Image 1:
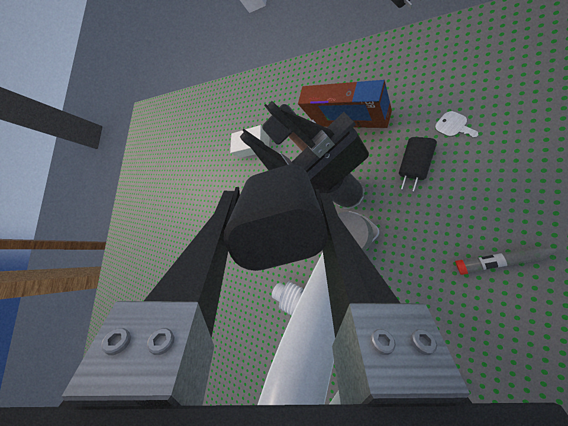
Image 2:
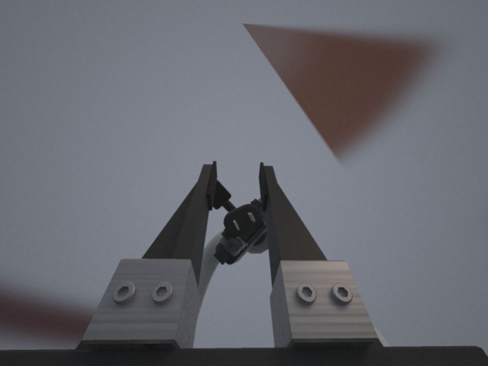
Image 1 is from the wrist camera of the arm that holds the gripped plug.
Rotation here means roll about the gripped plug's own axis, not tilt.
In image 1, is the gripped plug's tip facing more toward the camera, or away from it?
Away

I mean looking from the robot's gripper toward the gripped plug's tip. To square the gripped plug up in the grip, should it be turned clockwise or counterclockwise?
Clockwise

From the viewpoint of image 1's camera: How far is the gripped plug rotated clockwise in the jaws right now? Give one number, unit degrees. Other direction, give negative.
-19
